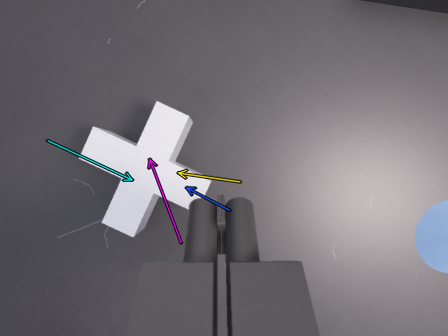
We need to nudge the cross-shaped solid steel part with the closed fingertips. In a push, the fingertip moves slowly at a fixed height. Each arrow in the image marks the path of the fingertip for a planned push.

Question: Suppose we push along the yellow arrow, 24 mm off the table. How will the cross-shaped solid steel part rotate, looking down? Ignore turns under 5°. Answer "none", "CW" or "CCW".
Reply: none
